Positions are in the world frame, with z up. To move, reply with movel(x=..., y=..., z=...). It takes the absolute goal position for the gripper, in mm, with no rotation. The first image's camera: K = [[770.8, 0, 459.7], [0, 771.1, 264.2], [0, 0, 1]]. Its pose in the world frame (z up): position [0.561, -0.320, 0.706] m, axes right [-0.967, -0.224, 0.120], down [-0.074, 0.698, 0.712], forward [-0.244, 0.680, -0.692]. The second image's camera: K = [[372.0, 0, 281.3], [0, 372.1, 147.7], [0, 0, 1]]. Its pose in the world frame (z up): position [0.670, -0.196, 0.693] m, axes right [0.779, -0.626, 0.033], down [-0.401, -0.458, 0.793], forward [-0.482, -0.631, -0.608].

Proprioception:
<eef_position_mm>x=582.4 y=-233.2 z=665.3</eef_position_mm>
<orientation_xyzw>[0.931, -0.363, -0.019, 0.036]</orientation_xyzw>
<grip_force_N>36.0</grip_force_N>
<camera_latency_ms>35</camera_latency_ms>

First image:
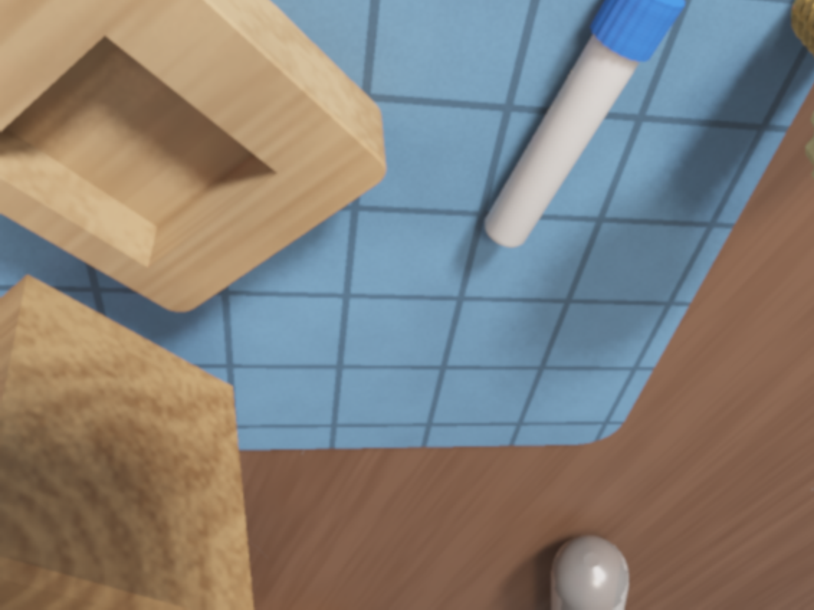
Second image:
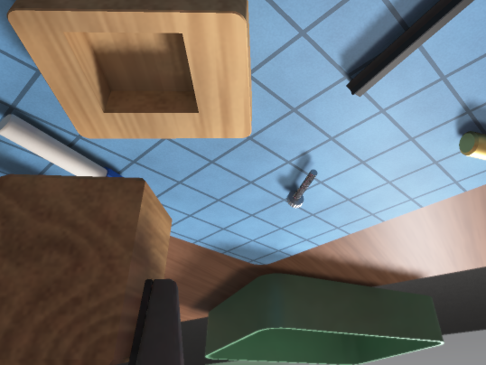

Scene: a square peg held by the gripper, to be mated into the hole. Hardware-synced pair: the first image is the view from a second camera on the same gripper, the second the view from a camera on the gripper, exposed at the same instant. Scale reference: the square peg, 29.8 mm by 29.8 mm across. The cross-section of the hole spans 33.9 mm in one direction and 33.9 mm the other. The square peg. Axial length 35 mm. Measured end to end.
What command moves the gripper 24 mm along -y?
movel(x=582.4, y=-257.2, z=665.3)
